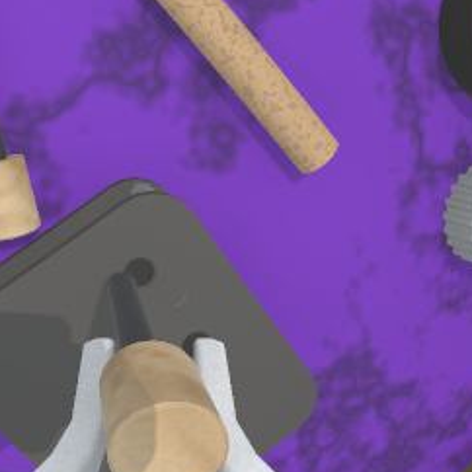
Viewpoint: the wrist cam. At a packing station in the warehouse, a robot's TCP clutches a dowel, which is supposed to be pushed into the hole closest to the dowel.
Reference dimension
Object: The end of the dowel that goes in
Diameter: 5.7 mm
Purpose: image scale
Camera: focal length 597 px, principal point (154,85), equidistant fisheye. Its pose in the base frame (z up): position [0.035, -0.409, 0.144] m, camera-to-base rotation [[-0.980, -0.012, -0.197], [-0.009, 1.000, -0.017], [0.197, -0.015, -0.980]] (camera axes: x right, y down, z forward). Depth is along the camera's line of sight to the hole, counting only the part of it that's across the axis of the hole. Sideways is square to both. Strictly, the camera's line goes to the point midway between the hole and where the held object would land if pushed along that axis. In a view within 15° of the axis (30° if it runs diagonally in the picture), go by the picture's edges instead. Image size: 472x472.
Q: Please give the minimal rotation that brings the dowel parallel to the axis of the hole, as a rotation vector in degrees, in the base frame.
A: [0, -3, 0]

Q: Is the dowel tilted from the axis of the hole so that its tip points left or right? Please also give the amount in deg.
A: Right, 3 deg

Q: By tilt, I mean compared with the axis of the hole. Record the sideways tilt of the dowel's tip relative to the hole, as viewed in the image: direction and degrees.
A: Right, 3°

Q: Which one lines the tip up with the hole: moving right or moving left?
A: Right

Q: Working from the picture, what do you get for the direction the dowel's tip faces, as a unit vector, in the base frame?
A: [-0.06, -0.01, -1.00]

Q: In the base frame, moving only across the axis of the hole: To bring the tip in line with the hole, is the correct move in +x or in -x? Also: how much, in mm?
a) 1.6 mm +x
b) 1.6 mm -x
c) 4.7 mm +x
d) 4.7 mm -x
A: d

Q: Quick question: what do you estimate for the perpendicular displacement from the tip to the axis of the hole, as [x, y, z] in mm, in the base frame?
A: [-4.7, -0.5, 0.0]
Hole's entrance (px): (139,273)
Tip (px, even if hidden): (121,284)
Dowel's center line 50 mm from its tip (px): (156,409)
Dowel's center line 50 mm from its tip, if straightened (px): (180,405)
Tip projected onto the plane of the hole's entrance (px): (117,276)
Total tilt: 3 deg
